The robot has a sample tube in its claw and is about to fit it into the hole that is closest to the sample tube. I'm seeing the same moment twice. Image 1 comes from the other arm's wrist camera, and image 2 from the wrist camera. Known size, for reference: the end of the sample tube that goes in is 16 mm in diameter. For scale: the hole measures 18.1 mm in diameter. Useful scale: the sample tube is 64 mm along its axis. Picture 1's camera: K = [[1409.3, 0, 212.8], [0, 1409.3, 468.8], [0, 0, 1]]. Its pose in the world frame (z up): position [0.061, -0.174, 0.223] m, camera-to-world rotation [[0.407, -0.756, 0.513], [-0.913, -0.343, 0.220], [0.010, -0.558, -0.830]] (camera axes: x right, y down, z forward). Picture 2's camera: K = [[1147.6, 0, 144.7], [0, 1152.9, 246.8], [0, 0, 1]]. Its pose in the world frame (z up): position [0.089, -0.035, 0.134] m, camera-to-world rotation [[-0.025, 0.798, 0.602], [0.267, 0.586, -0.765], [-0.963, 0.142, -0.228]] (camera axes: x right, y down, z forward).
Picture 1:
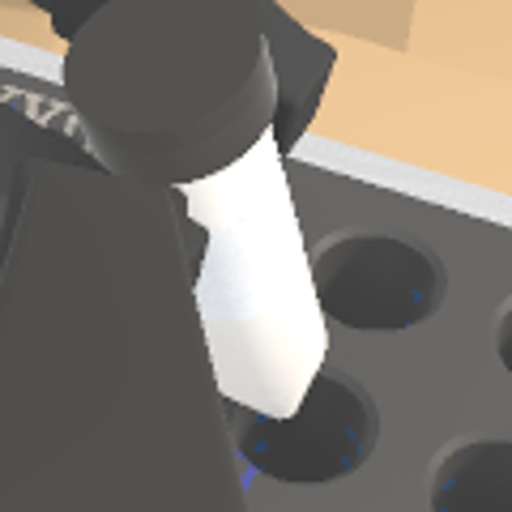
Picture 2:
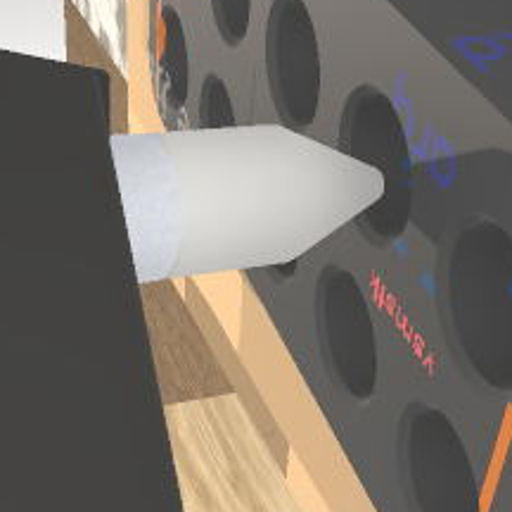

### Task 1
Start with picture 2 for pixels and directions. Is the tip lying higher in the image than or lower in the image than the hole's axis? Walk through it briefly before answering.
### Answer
Tip at [373, 183], hole at [372, 167]
Gap along the axis ≈ 1.2 mm
Pushed straight in, it lands at [382, 182]
Its miss has a component of 16.8 px toward the bottom of the picture
Scale that way ≈ 8.19 px/mm
Offset = 16.8 / 8.19 = 2.1 mm
Answer: lower
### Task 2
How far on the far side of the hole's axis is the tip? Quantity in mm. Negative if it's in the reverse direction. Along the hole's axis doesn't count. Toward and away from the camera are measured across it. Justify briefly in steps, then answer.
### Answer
Picture 2: tip at [373, 183], hole at [372, 167]
Picture 1: tip at [282, 406], hole at [301, 420]
Let g be the gap along the axis, d the offset away from picture 2's camera, and s the offset downward in picture 2
s ≈ 2.0 mm
In picture 2 it looks 0.1 mm out along the axis: 0.91 g + 0.42 d = 0.1
In picture 1 it looks -2.7 mm across the axis (right is positive): 0.95 d - 0.33 s = -2.7
Solving: g = 1.1 mm, d = -2.1 mm
Answer: -2.1
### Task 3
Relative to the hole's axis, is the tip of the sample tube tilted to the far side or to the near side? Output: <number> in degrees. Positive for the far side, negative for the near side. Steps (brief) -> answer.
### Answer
If it were straight, the sample tube would be seen about 65° from end-on
It's seen about 51° from end-on
Its rear end leans 65 - 51 = 14° to the near side, so its tip points to the far side
Answer: 14
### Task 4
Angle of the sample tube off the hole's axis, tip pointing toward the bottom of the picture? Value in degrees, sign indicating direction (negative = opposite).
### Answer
2
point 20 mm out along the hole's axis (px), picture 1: [312, 322]
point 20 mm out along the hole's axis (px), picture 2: [218, 188]
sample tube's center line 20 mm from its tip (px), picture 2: [233, 198]
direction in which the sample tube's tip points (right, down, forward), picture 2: [0.88, -0.11, 0.46]
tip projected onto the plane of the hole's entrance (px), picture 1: [281, 411]
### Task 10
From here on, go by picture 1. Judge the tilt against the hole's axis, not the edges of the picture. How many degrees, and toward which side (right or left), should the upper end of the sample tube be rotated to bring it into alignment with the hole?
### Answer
13° to the right
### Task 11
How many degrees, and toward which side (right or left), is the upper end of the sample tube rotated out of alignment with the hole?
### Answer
13° to the left
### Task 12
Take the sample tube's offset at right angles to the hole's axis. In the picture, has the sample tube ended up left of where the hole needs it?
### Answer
Yes
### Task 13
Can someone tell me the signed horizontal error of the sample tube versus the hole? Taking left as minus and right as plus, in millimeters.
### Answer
-2.7 mm
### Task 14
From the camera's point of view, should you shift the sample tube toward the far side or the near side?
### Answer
The near side
